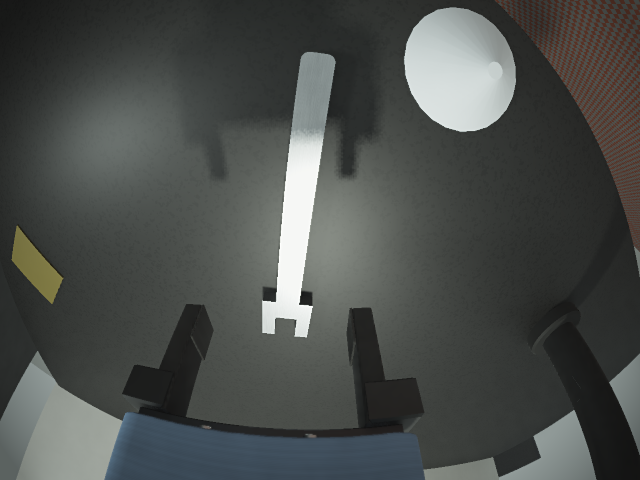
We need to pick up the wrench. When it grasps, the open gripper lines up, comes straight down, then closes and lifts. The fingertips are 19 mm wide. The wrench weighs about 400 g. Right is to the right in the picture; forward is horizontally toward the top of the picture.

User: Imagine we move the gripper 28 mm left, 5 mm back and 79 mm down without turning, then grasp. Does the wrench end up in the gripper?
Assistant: No.

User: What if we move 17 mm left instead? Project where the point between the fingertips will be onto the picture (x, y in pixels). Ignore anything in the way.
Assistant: (240, 320)

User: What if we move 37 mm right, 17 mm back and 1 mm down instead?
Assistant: (350, 340)

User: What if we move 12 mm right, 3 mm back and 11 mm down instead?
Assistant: (302, 308)

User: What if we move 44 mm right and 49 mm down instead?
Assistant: (356, 258)

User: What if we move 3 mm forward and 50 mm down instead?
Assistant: (284, 255)

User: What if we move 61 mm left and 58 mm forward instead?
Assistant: (123, 217)

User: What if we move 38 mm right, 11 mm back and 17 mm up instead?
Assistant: (358, 363)

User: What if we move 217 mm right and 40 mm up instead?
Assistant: (621, 329)
